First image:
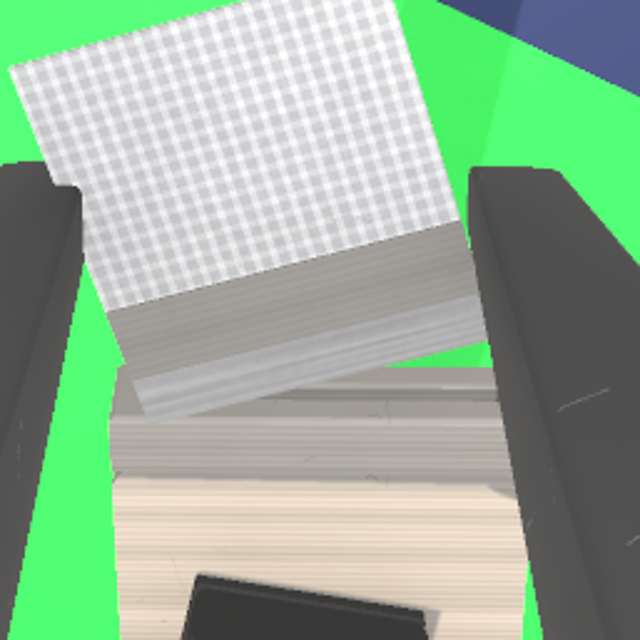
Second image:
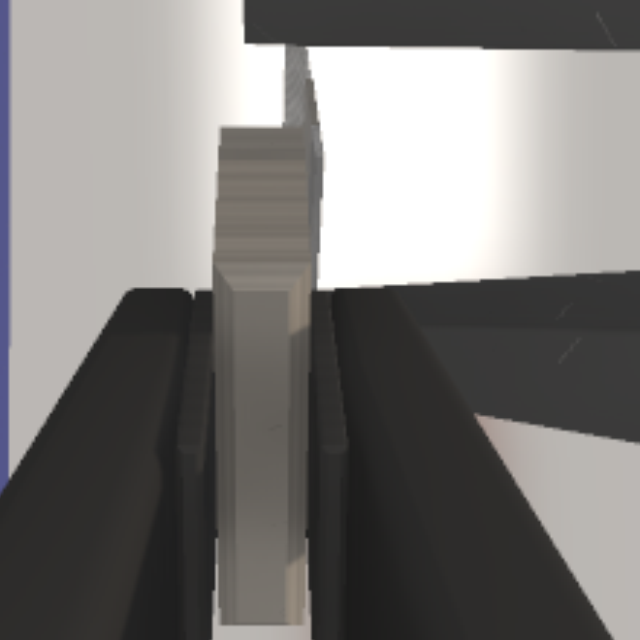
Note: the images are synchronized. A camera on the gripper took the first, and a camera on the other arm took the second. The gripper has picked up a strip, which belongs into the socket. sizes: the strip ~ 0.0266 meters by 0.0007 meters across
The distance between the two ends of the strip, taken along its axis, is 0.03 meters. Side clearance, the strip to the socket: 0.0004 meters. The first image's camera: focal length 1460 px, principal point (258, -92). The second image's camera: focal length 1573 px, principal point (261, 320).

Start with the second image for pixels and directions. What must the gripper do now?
Swing the strip's back end 3 deg right and 17 deg away from the camera, pivoting on its leading end. Move the strip 5 mm left. Then push it straight in.
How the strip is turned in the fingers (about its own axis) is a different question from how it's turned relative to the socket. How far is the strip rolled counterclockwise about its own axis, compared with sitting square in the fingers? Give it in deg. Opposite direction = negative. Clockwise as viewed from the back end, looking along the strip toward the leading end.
-1
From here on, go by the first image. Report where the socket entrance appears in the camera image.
(321, 391)
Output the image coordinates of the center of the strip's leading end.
(320, 379)
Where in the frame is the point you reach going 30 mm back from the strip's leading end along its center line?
(192, 17)
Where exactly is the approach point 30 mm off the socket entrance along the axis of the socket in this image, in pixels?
(325, 46)
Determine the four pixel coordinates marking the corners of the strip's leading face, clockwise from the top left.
(155, 417), (490, 334), (491, 339), (154, 423)
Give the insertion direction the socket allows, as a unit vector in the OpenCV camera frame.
[0.01, 0.93, 0.37]
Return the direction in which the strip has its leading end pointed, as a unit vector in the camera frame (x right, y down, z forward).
[0.30, 0.91, 0.28]
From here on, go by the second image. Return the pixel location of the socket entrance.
(261, 300)
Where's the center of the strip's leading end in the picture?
(314, 269)
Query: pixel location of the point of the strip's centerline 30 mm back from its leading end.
(286, 53)
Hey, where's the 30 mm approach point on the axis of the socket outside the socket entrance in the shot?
(261, 150)
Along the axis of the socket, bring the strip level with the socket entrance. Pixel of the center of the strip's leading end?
(315, 298)
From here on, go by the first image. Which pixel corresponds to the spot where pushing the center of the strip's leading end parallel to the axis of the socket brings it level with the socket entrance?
(320, 432)
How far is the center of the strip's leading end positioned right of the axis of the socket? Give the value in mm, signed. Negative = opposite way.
0
